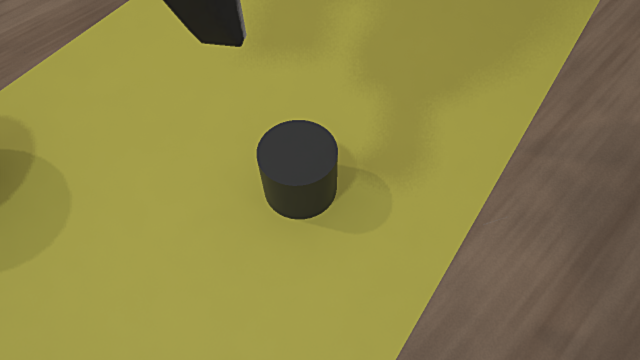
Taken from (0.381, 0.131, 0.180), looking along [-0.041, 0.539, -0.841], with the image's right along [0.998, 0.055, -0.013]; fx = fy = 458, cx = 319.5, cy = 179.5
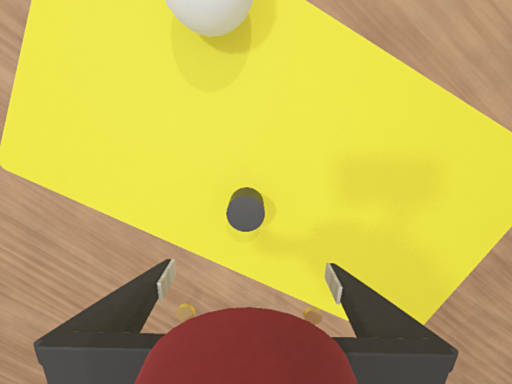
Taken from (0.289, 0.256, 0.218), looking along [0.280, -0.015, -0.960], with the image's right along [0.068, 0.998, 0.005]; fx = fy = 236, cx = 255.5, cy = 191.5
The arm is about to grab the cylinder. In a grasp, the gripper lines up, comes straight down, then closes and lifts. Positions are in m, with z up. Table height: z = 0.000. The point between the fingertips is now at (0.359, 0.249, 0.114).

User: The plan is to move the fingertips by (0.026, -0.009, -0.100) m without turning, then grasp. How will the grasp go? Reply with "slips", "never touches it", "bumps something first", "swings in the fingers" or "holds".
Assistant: never touches it

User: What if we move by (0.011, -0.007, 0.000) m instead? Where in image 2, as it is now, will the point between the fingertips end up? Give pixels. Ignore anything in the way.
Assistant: (238, 287)

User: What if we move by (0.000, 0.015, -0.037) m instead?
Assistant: (274, 233)

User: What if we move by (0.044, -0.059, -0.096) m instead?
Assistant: (193, 252)

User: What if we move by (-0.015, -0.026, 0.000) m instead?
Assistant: (196, 244)

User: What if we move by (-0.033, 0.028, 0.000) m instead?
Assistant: (304, 204)

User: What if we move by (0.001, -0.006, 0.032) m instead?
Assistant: (234, 320)

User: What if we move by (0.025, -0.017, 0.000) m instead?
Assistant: (221, 309)
